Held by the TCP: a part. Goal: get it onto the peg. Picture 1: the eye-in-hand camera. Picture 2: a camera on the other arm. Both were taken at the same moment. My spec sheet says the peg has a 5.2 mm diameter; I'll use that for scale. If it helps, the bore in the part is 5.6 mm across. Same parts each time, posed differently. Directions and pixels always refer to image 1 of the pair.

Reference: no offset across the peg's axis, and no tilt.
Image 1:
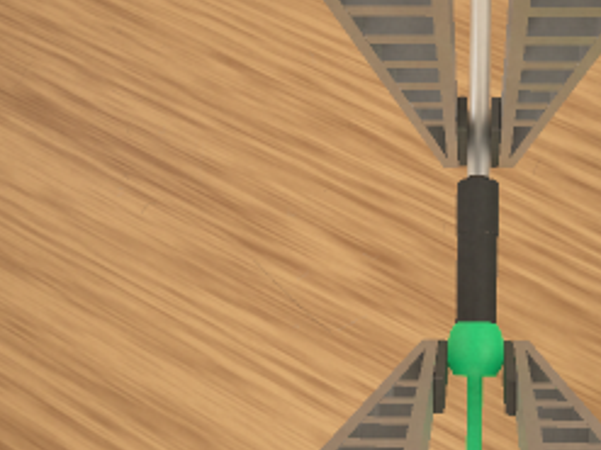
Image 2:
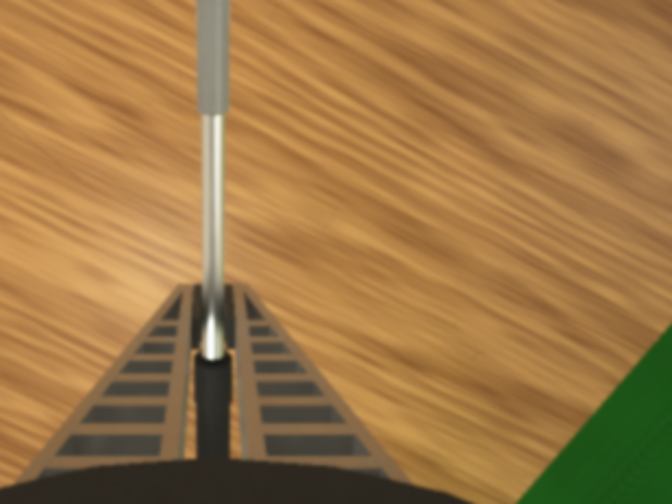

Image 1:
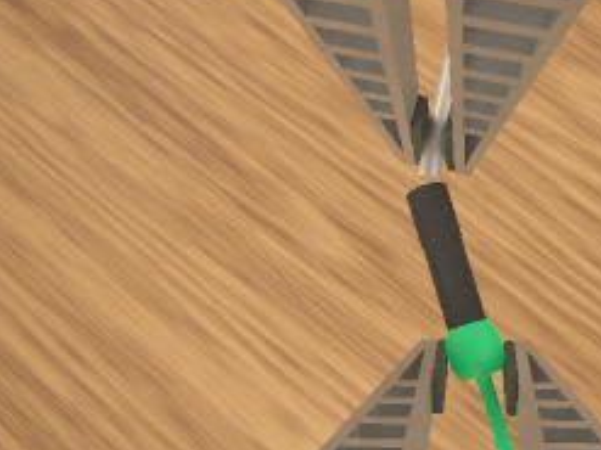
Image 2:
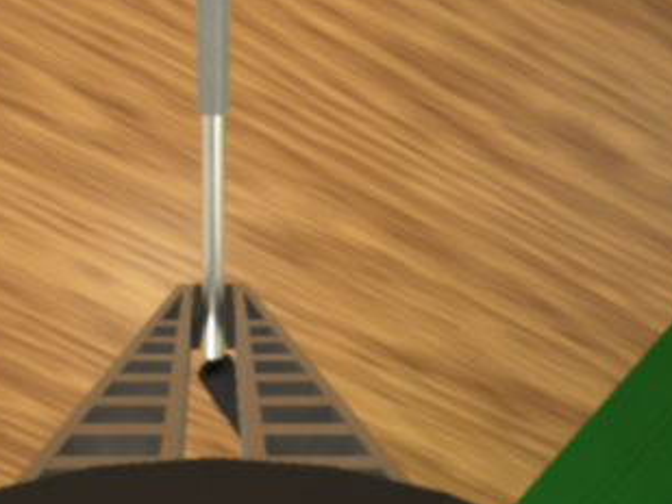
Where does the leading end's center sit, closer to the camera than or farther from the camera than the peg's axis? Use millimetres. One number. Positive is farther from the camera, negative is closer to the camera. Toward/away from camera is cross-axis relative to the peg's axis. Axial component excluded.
-1.1

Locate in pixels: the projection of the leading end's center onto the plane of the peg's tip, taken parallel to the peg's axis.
(428, 177)

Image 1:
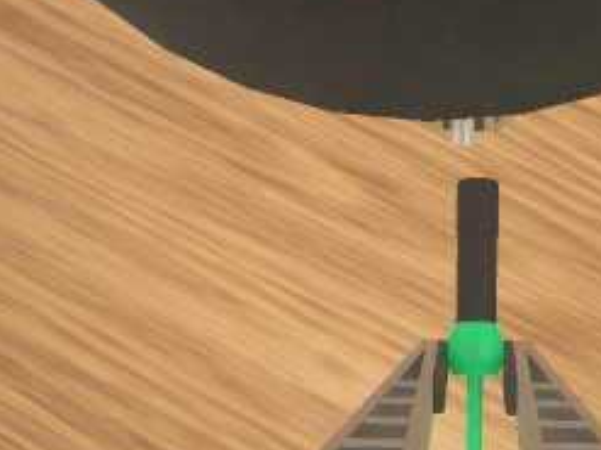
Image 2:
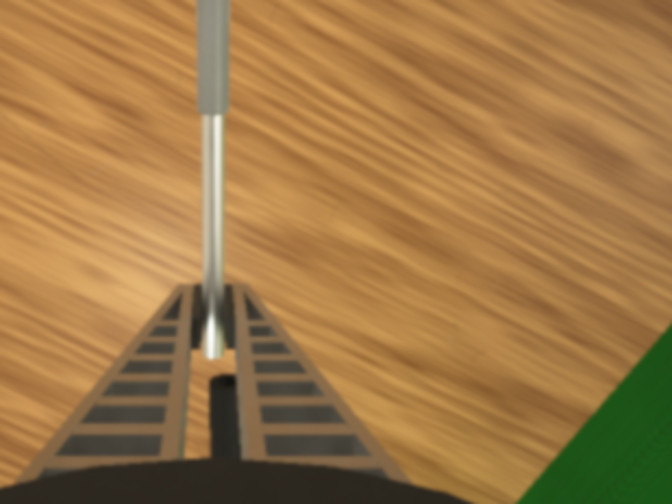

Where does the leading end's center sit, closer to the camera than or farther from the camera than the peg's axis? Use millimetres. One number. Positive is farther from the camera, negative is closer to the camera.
0.2

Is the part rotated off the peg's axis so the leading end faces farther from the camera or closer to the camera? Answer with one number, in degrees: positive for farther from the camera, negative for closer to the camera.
9

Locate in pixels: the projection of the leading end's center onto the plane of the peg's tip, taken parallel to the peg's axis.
(478, 147)

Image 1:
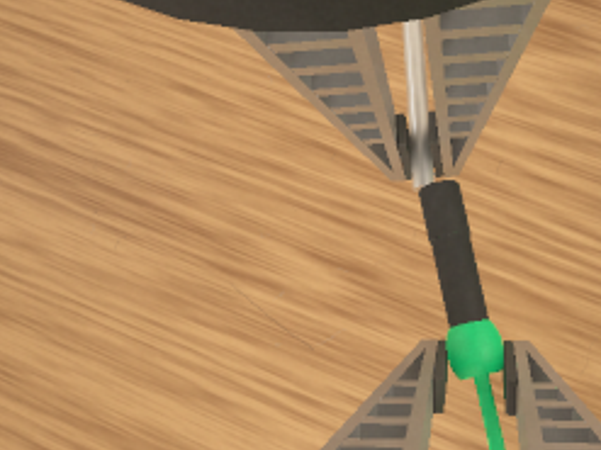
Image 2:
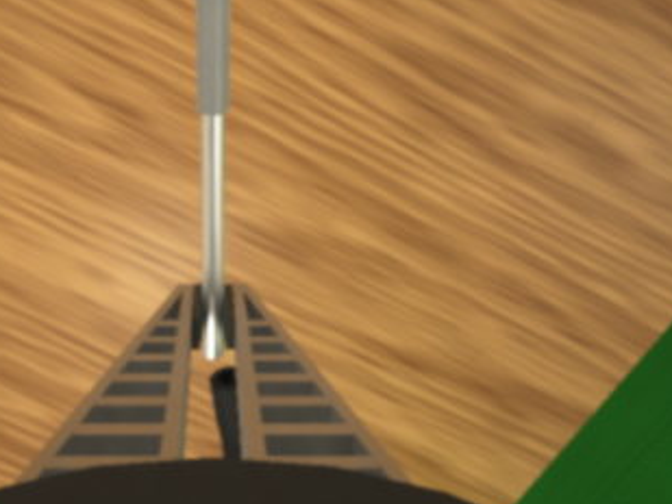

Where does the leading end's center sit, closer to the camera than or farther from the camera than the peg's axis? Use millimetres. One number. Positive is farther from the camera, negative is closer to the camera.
-7.1

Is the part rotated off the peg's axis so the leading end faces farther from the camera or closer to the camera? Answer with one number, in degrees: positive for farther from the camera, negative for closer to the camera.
0

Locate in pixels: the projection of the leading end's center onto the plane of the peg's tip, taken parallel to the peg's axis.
(438, 178)

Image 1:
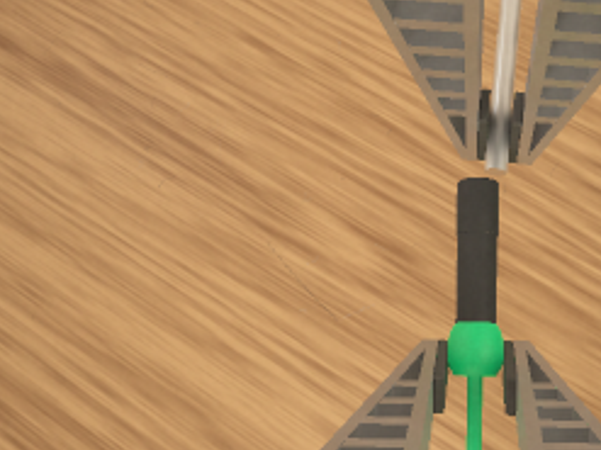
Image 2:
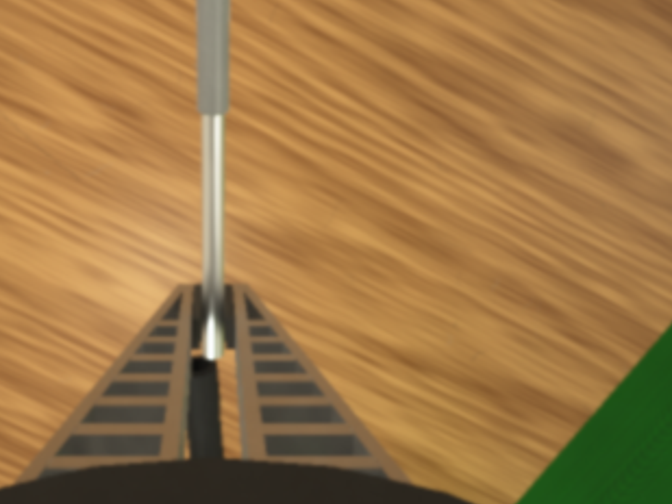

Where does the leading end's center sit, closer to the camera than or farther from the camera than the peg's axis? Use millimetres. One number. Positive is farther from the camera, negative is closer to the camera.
-0.3

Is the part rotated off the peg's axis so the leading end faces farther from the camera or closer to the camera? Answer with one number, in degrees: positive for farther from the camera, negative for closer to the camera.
0

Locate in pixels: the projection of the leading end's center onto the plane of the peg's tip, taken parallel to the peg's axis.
(479, 170)

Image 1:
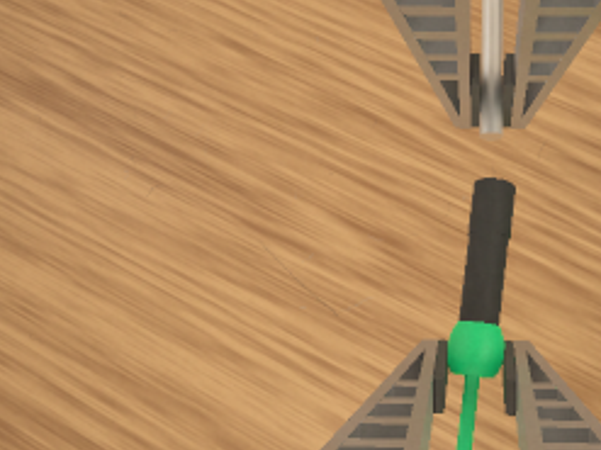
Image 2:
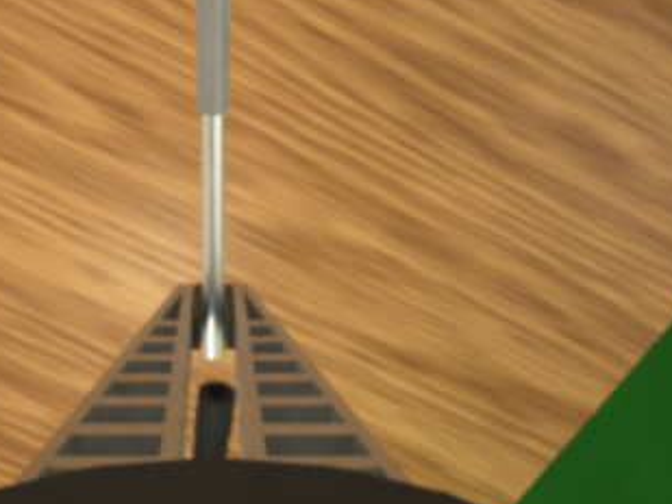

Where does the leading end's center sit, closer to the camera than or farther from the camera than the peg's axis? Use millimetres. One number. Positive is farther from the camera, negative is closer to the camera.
0.4

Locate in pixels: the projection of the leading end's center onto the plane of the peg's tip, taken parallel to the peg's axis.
(495, 137)
